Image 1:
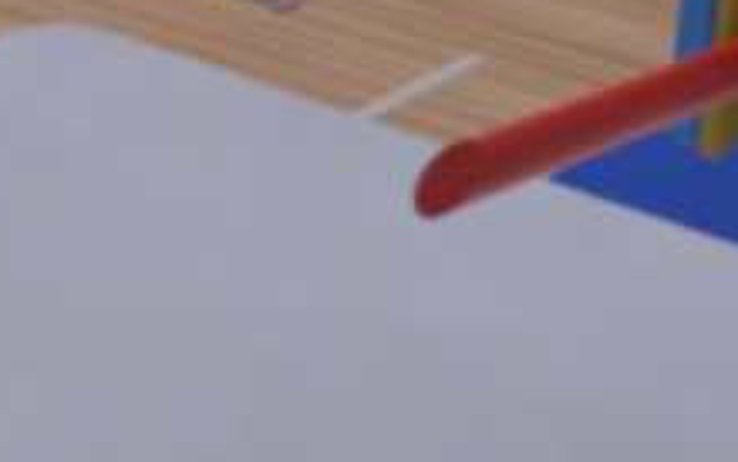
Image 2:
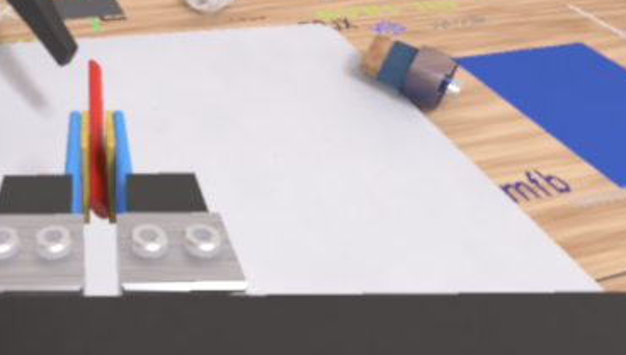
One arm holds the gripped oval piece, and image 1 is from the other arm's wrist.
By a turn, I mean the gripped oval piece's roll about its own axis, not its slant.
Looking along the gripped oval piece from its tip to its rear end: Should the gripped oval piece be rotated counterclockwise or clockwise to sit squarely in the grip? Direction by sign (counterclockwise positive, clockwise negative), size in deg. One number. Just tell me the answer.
28
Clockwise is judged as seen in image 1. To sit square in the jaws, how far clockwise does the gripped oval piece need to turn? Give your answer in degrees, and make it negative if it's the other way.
-28
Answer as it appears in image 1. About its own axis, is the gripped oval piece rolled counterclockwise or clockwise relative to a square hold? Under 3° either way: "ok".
clockwise
